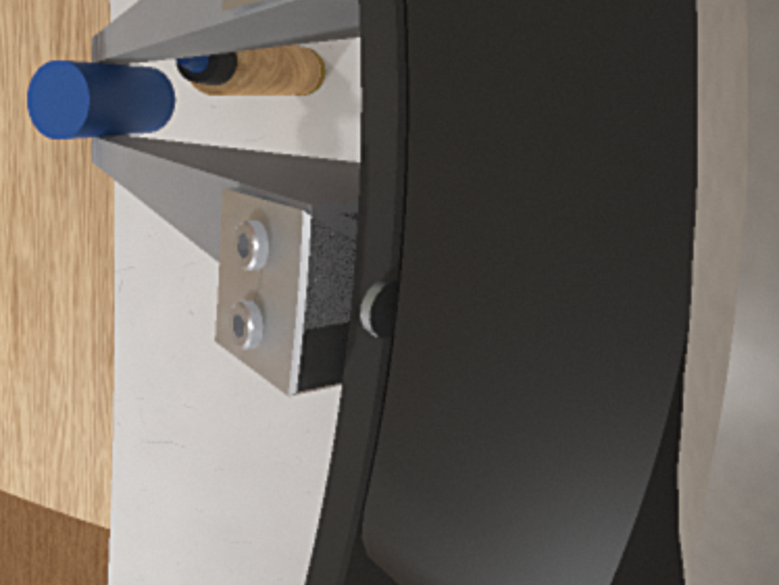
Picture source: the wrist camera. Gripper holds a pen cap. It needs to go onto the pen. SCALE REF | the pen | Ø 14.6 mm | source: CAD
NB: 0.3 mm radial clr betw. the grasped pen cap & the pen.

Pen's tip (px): [183, 57]
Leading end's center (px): [146, 99]
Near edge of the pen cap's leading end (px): [176, 101]
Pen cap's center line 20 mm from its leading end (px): [104, 99]
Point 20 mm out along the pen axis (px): [149, 54]
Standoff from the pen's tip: 5.9 mm
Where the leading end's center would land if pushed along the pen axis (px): [156, 99]

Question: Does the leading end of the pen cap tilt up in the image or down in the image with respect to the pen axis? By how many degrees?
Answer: 0 degrees

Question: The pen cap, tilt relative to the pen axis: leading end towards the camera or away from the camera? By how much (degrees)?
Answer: 4 degrees towards

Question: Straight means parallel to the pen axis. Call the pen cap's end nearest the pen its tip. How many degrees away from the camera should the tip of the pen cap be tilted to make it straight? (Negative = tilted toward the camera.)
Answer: 4°

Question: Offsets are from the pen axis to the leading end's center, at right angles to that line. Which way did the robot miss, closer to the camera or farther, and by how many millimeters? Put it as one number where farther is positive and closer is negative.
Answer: +7.5 mm

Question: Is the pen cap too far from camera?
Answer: Yes
